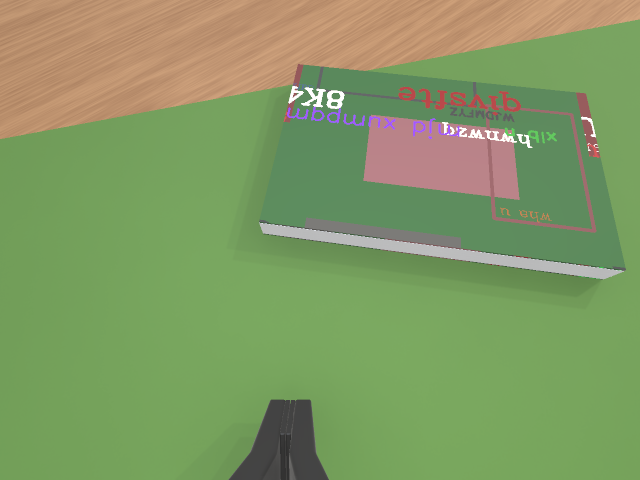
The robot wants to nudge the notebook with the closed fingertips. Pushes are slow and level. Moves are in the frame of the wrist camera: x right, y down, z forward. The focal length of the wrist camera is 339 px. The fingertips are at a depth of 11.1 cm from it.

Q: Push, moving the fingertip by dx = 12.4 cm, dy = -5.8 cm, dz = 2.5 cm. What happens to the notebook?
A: It slides, and turns counterclockwise by about 10° (seen from above).

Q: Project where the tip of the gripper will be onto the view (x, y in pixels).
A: (605, 245)

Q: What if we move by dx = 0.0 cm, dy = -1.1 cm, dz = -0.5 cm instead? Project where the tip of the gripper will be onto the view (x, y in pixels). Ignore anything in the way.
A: (289, 397)

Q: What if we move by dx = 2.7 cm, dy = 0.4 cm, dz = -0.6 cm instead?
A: (378, 449)
